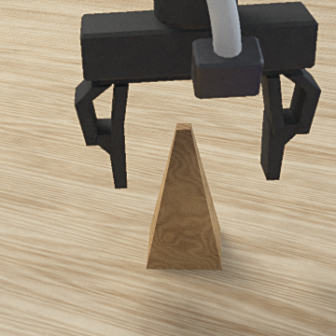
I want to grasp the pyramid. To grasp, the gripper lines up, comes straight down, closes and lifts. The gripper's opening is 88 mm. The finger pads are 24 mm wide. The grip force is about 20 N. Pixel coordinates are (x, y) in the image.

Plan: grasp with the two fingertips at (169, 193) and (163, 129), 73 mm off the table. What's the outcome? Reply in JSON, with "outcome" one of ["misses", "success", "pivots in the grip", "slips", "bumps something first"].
{"outcome": "success"}
